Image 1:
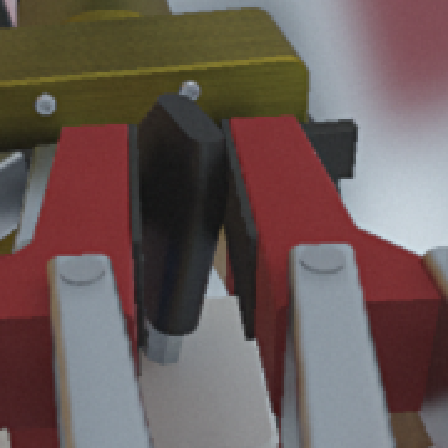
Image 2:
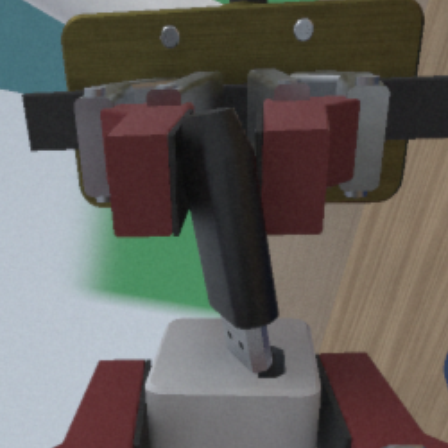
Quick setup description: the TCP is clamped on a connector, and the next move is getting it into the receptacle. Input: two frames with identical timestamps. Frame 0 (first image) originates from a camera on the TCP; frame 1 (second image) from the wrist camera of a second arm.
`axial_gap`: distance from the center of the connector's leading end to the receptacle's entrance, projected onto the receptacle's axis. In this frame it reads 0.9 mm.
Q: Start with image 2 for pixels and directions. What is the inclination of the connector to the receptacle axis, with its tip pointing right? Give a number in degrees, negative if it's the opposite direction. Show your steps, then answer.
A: Tip at [251, 358]
30 mm back along its center line: [220, 187]
If it were straight, that would be at [254, 183]
The difference has a component of 33.9 px left
At about 6.34 px/mm, that's 33.9 / 6.34 = 5.3 mm
Its back end leans asin(5.3 / 30) = 10° that way, so its tip points right
Answer: 10
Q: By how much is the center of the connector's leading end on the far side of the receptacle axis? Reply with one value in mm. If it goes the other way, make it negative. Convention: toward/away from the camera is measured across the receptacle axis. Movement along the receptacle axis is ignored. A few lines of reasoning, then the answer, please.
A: Image 2: tip at [251, 358], receptacle at [271, 361]
Image 1: tip at [147, 336], receptacle at [125, 345]
Let g be the gap along the axis, d the offset away from image 2's camera, and s the offset to the right in image 2
s ≈ -3.7 mm
In image 2 it looks 0.5 mm out along the axis: 0.91 g + 0.41 d + 0.01 s = 0.5
In image 1 it looks 1.2 mm out along the axis: 0.73 g - 0.68 d + 0.03 s = 1.2
Solving: g = 1.0 mm, d = -0.9 mm
Answer: -0.9
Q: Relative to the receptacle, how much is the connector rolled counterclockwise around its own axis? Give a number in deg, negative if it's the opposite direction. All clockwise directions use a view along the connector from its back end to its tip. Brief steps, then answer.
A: Across its tip, its midline runs from [239, 361] to [262, 354]
Matched to the receptacle, that would run from [238, 360] to [263, 356]
So it's rolled about 21° counterclockwise
Answer: 21
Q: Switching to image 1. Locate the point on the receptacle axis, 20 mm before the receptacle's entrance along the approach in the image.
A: [118, 247]
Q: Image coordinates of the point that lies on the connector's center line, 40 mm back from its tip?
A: [188, 123]
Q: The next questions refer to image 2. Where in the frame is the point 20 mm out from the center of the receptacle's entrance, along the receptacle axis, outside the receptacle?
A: [275, 251]
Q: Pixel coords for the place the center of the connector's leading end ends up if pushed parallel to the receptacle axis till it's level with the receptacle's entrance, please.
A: [251, 362]
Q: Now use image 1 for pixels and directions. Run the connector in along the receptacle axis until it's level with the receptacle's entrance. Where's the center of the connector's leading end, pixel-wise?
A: [147, 340]
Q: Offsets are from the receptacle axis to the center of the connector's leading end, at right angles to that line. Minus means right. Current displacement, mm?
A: -3.7 mm
